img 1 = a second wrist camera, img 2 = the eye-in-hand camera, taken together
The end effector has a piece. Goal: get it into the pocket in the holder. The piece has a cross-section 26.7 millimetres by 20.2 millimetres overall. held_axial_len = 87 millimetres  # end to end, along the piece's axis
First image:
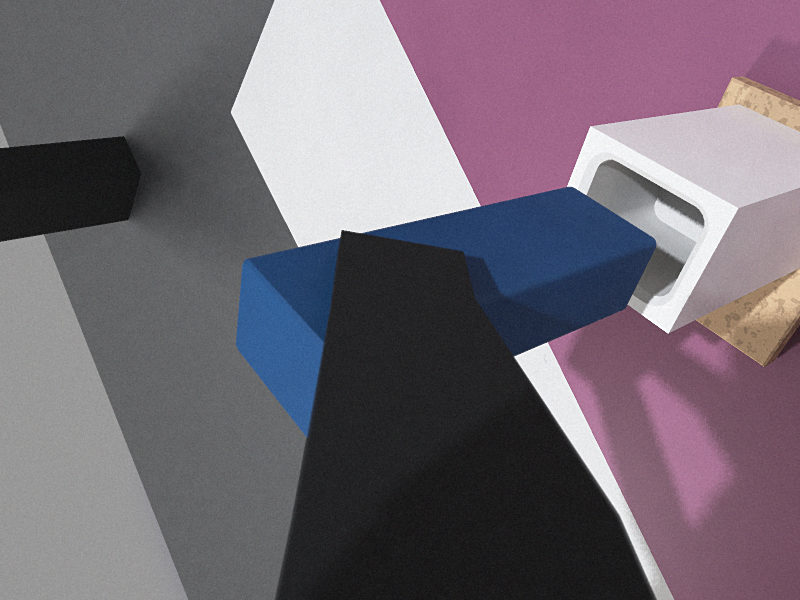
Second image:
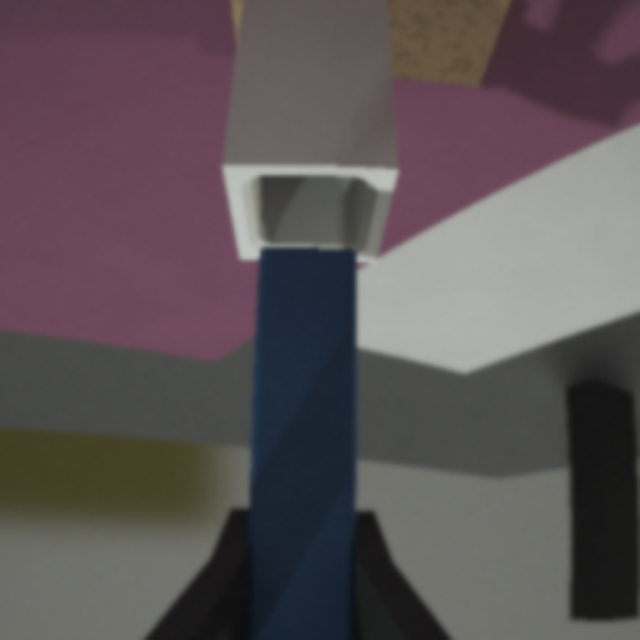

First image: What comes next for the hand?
It's lined up and straight, so guide it straight in.
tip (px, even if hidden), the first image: [596, 247]
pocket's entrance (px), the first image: [628, 229]
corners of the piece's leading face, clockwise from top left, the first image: [570, 186], [657, 241], [623, 309], [544, 252]
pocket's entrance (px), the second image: [309, 218]
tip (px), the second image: [307, 274]
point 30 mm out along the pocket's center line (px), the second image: [306, 330]
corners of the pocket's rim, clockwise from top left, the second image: [249, 179], [370, 182], [357, 252], [258, 250]
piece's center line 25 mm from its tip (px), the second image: [305, 378]
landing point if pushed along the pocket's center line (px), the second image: [309, 212]
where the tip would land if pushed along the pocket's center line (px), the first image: [637, 234]

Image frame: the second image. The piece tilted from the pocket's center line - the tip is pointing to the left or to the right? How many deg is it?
0 deg

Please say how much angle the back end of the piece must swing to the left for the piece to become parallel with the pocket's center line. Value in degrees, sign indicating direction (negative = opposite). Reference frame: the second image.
0
